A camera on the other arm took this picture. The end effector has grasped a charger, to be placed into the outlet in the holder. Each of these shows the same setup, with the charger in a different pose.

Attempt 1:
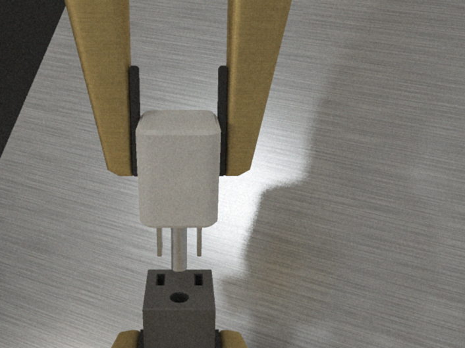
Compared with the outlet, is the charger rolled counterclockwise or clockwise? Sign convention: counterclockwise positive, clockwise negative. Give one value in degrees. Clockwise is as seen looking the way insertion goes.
0

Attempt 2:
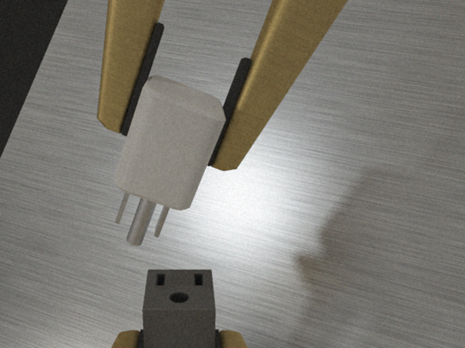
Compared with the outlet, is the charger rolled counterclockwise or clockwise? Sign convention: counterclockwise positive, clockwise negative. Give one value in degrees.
-1

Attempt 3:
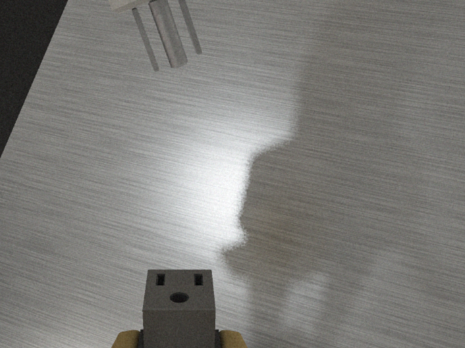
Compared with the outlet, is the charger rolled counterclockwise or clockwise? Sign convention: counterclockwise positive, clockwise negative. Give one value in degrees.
4

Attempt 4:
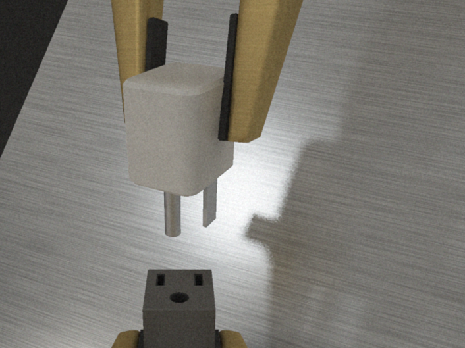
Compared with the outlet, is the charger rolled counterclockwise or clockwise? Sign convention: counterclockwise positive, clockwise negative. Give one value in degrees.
-30

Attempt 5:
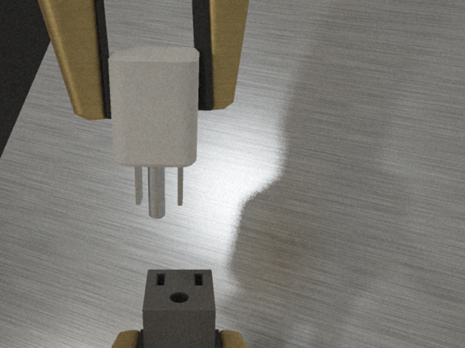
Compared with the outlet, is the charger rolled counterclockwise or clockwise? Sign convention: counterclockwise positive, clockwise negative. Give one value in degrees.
-2
